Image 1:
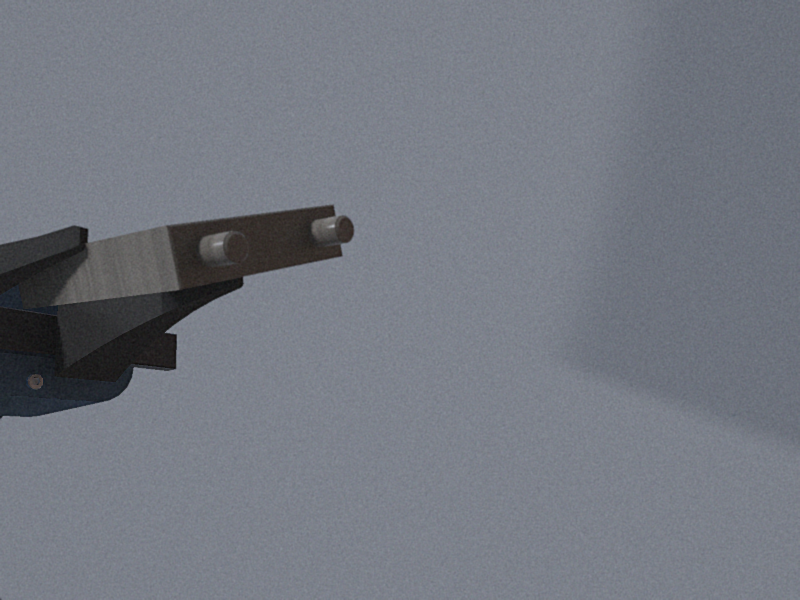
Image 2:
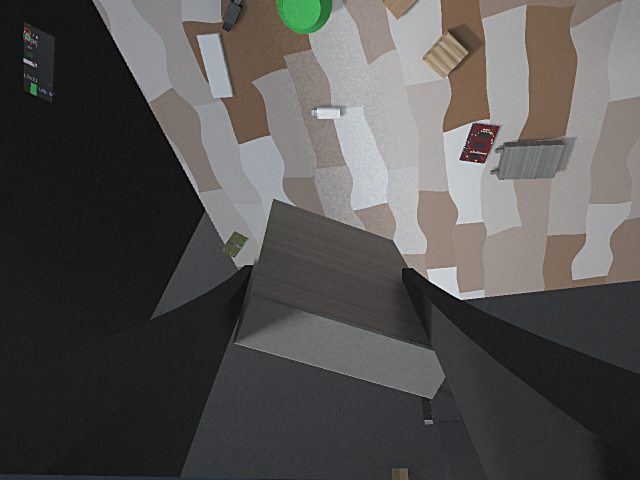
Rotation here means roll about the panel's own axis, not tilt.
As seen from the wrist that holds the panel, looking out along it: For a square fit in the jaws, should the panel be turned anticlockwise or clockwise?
anticlockwise
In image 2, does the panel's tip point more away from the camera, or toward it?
away
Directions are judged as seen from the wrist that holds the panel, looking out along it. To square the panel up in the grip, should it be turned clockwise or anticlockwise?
anticlockwise
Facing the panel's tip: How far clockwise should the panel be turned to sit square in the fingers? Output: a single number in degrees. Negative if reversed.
20
